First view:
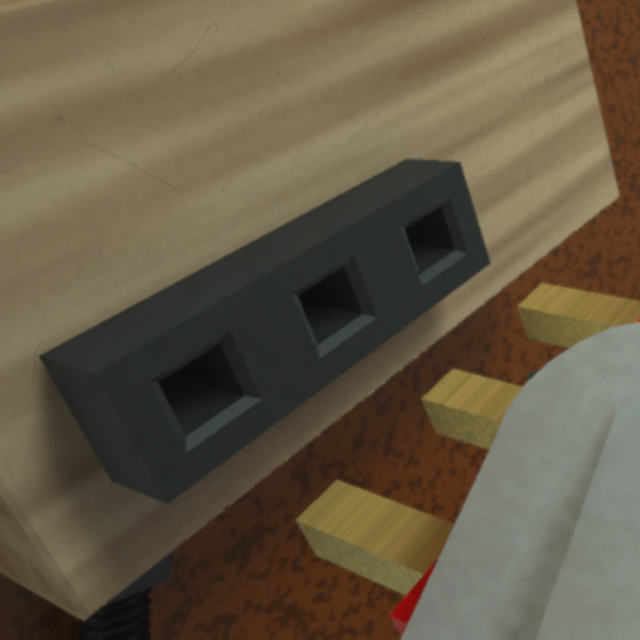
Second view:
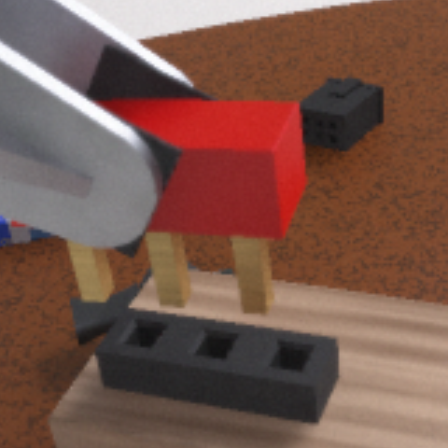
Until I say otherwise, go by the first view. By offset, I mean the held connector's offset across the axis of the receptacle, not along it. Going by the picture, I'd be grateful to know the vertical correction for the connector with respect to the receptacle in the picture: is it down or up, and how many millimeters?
Up, 5.6 mm

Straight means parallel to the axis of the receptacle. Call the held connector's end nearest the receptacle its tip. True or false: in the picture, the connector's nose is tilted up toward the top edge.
True

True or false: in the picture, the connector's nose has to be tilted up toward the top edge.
False

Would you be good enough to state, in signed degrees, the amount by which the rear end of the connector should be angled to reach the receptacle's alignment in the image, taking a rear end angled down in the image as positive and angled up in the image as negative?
-2°

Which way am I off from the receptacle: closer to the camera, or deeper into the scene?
Deeper into the scene.

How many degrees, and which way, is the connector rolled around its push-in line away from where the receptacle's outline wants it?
5° counterclockwise.
